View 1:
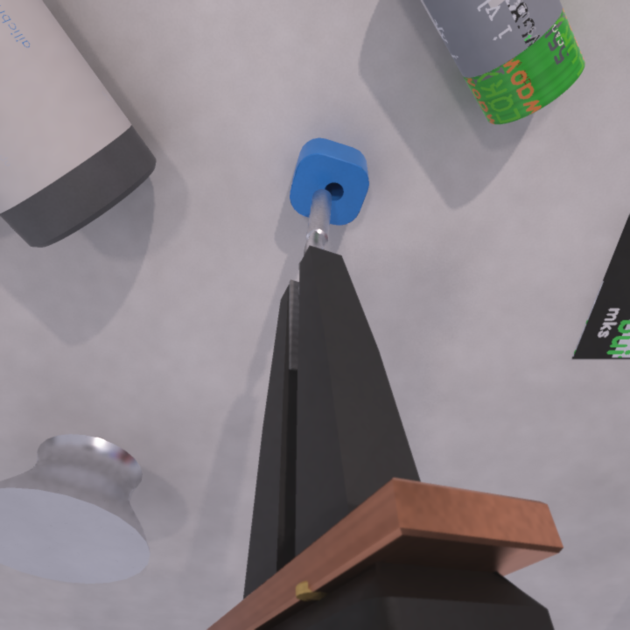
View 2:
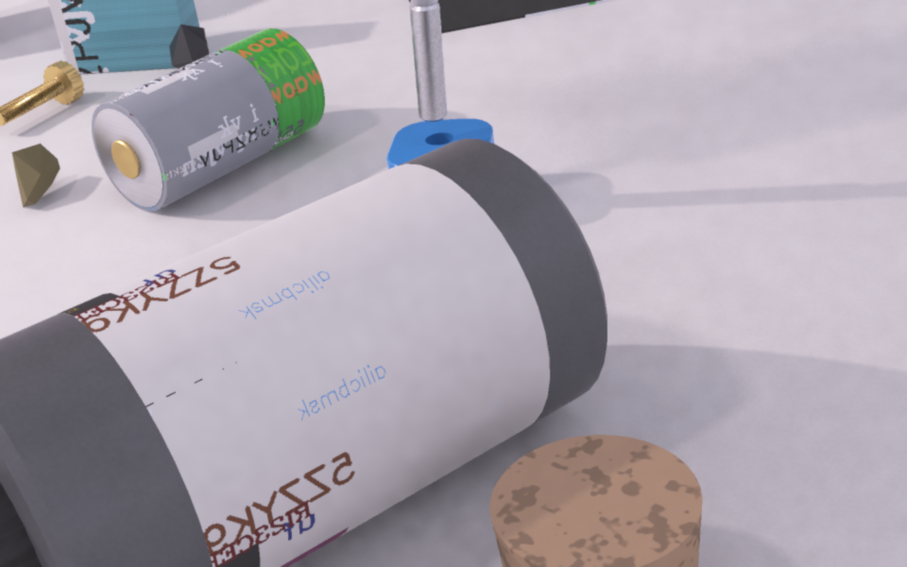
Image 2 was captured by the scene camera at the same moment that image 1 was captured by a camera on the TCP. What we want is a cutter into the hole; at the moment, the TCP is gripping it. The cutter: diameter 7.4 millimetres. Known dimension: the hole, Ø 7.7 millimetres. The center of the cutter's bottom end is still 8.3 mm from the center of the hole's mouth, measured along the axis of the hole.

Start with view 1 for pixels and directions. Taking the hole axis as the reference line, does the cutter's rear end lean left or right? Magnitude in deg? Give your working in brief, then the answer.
Leading end at (322, 197)
30 mm back along its center line: (317, 239)
If it were straight, that would be at (319, 235)
The difference has a component of 2.4 px left
At about 3.05 px/mm, that's 2.4 / 3.05 = 0.8 mm
Its rear end leans asin(0.8 / 30) = 2° that way, so its leading end points right
Answer: Left, 2°

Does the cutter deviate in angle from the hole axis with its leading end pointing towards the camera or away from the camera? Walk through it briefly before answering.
Leading end at (322, 197)
30 mm back along its center line: (317, 239)
If it were straight, that would be at (319, 235)
The difference has a component of 4.3 px away from the camera
At about 2.72 px/mm, that's 4.3 / 2.72 = 1.6 mm
Its rear end leans asin(1.6 / 30) = 3° that way, so its leading end points towards the camera
Answer: Towards

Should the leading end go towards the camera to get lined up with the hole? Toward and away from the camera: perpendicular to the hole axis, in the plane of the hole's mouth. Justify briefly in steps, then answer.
View 1: leading end at (322, 197), hole at (333, 191)
View 2: leading end at (433, 117), hole at (439, 138)
Let g be the gap along the axis, d the offset away from view 1's camera, and s the offset to the right in view 1
s ≈ -4.4 mm
In view 1 it looks 2.1 mm out along the axis: 0.39 g + 0.92 d + 0.03 s = 2.1
In view 2 it looks 5.8 mm out along the axis: 0.91 g + 0.03 d + 0.41 s = 5.8
Solving: g = 8.4 mm, d = -1.1 mm
Answer: No

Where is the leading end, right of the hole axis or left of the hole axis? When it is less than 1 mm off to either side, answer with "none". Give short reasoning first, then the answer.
Leading end at (322, 197), hole at (333, 191)
Gap along the axis ≈ 8.3 mm
Pushed straight in, it lands at (322, 188)
Its miss has a component of 11.2 px left
Scale that way ≈ 2.55 px/mm
Offset = 11.2 / 2.55 = 4.4 mm
Answer: Left
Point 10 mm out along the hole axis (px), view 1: (333, 202)
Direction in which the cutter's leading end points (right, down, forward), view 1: [0.07, -0.65, 0.76]
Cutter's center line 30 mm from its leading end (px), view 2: (424, 5)
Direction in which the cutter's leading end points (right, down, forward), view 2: [0.07, 0.85, 0.53]
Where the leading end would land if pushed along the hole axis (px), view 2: (437, 146)
